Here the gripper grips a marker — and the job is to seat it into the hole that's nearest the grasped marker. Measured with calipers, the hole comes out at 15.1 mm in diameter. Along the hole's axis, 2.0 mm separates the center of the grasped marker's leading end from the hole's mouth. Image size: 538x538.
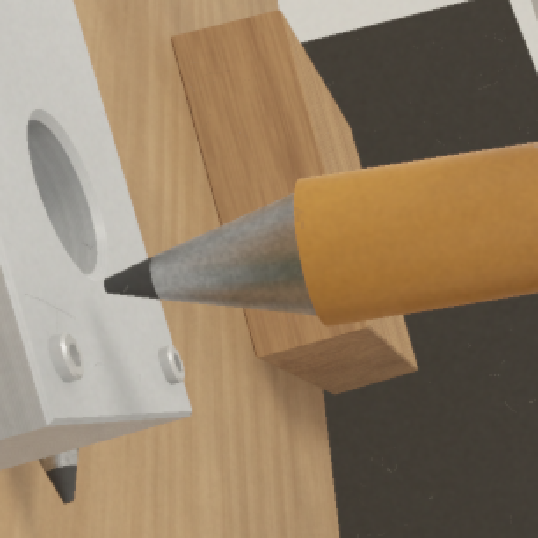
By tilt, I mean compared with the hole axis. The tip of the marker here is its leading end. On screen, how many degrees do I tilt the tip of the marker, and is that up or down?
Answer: 6°, down

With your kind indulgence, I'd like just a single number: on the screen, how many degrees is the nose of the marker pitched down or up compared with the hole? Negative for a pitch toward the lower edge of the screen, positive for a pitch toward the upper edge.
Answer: +6°

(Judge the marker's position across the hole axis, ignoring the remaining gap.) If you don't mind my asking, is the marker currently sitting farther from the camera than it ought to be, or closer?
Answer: closer

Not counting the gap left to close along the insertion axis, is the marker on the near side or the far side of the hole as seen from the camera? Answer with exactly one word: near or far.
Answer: near

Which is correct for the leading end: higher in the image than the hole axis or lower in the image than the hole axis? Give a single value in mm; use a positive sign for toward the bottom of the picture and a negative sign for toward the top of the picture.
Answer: 9

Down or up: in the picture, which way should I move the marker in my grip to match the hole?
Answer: up

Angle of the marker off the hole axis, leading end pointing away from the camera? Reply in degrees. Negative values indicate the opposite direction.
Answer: 4

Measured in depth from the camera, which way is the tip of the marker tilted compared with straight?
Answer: Away from the camera

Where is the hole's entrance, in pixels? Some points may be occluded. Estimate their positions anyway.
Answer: (70, 195)

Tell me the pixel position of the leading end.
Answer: (106, 286)

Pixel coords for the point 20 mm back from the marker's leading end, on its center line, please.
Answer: (326, 251)

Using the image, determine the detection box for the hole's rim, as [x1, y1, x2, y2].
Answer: [31, 117, 105, 272]

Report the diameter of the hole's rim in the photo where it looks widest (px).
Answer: 165 px

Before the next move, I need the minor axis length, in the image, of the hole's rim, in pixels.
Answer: 48 px

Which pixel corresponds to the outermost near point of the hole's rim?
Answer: (44, 199)

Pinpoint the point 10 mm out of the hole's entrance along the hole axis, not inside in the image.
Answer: (176, 167)

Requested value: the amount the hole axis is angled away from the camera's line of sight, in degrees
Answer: 74 degrees

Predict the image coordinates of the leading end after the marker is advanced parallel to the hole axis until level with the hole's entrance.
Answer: (84, 292)
